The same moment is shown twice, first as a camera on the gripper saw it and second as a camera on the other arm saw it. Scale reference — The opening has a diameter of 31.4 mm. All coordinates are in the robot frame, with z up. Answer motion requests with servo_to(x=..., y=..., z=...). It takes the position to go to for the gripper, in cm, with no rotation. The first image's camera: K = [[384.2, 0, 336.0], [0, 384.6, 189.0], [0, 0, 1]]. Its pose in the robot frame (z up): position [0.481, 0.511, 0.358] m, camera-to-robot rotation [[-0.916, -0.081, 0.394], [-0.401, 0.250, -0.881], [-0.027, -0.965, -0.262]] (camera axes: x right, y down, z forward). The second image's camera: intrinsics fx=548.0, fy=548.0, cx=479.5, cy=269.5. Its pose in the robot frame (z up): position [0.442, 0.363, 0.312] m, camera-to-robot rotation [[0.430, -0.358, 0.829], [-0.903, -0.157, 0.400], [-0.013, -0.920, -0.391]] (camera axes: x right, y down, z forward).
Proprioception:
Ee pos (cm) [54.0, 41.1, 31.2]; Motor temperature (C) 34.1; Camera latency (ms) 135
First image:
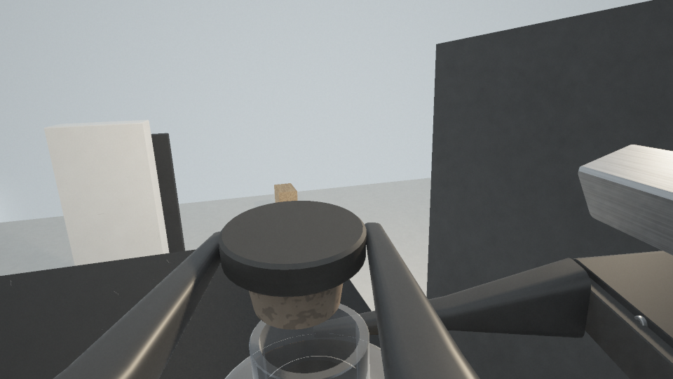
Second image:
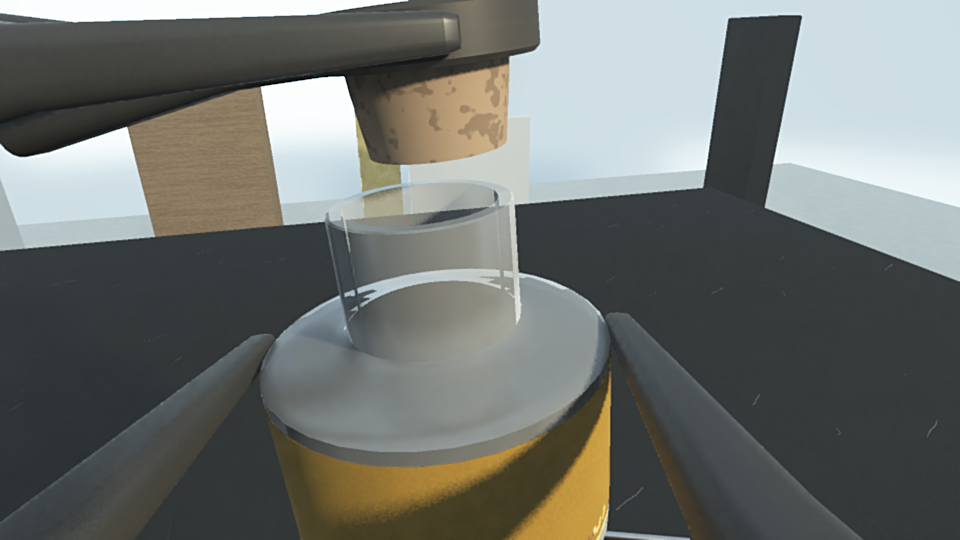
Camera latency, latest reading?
135 ms
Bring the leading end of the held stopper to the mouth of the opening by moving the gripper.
servo_to(x=53.5, y=41.3, z=30.2)
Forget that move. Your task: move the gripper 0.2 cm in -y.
servo_to(x=54.0, y=40.9, z=31.2)
